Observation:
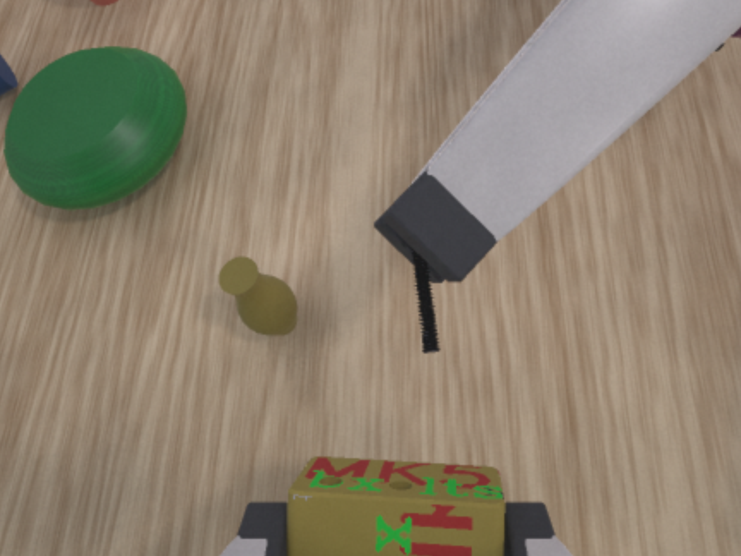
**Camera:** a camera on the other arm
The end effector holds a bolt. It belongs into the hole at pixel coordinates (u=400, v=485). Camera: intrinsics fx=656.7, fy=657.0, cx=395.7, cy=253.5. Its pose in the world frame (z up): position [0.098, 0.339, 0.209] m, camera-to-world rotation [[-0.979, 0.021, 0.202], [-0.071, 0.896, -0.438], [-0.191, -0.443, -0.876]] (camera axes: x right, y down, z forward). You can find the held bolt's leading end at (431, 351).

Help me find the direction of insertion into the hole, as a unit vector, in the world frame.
[0.05, 0.89, -0.45]

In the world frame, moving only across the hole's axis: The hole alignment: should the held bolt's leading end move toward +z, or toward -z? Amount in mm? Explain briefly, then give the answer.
Move to the right ≈ -5.7 mm, along [-0.98, -0.03, -0.17]
Move away from the viewer ≈ 5.8 mm, along [0.17, -0.45, -0.88]
z: -5.7 × -0.17 + 5.8 × -0.88 = -4.1 mm
Answer: -z, 4.1 mm

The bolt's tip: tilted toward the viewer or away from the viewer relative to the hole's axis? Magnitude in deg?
toward, 2°

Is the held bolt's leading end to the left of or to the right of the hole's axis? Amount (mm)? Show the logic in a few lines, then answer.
Tip at (431, 351), hole at (400, 485)
Gap along the axis ≈ 30.2 mm
Pushed straight in, it lands at (427, 496)
Its miss has a component of 27.1 px to the right
Scale that way ≈ 4.72 px/mm
Offset = 27.1 / 4.72 = 5.7 mm
Answer: right, 5.7 mm

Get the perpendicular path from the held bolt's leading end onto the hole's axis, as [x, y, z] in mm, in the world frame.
[6.6, -2.5, -4.1]

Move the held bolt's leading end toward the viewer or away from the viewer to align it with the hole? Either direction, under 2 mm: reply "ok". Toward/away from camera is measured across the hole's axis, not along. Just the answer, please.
away

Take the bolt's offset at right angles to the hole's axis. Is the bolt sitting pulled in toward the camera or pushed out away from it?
Pulled in toward the camera, 5.8 mm.

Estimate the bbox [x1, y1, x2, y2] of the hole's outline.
[388, 481, 412, 489]

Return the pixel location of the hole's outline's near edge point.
(400, 489)

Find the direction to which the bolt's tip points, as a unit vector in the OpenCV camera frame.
[0.12, 0.99, -0.03]

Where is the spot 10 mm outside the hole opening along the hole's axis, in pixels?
(402, 439)

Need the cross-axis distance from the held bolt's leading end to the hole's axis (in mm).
8.2 mm
